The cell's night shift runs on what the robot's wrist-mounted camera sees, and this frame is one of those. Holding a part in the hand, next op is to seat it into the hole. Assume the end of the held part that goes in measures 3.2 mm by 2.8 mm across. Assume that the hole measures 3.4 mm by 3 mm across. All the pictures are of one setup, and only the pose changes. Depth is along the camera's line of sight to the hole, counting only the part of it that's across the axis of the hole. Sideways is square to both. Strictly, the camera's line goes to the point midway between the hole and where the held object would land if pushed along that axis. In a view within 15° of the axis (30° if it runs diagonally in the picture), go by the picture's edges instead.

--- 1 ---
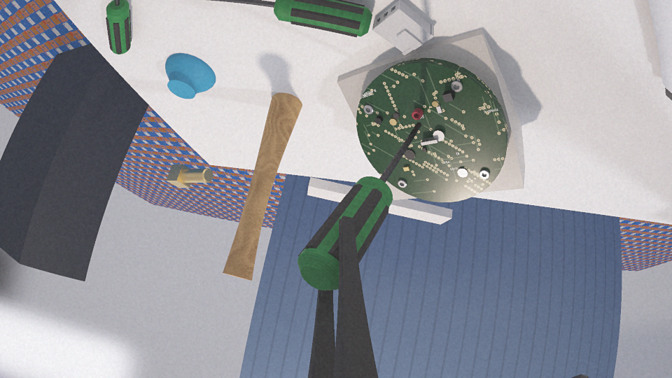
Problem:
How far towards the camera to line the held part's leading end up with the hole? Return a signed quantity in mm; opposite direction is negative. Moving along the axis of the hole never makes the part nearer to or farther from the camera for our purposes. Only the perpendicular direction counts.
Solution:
3.5
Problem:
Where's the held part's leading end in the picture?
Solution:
[419, 124]
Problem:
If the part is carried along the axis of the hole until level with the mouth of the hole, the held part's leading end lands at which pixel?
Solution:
[419, 124]

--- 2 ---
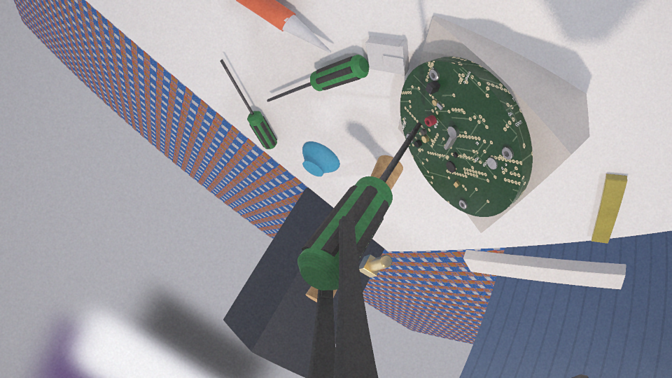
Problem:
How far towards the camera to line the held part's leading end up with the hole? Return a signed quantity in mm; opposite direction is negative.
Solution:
0.7
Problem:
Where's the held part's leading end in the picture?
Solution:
[419, 124]
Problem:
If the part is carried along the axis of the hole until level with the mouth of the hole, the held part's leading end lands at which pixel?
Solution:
[426, 121]

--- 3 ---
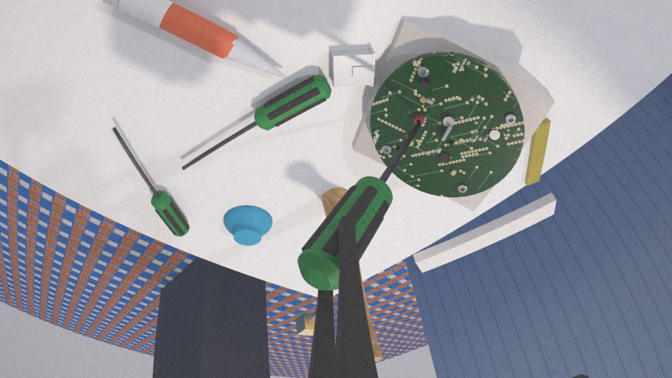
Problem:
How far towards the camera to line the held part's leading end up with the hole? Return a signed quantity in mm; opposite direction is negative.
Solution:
-0.7
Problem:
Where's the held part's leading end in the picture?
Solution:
[419, 124]
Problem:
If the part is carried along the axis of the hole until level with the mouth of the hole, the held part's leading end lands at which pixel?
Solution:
[420, 121]

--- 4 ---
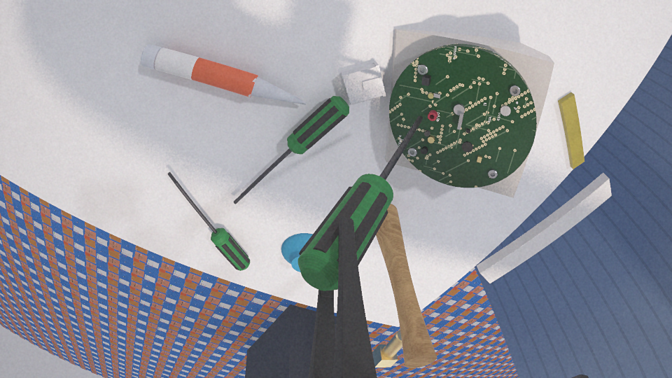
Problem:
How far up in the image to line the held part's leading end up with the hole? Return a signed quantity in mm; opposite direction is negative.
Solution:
-5.5
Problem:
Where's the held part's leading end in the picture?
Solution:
[420, 117]
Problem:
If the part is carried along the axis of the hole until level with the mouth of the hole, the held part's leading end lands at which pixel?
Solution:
[427, 107]

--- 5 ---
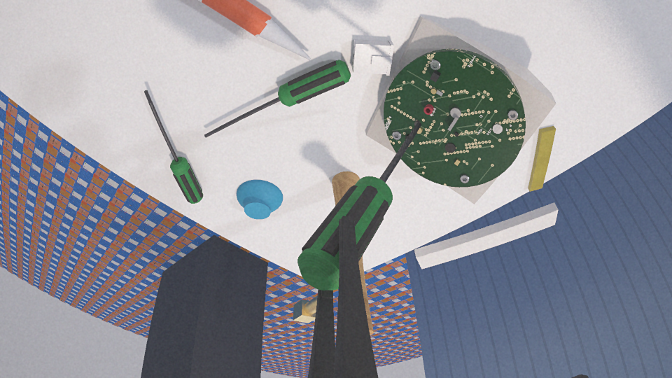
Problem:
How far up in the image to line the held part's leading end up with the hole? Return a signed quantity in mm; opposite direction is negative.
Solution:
0.0
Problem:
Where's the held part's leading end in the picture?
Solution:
[419, 124]
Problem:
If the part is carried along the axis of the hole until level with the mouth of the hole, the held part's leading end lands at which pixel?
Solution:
[427, 110]
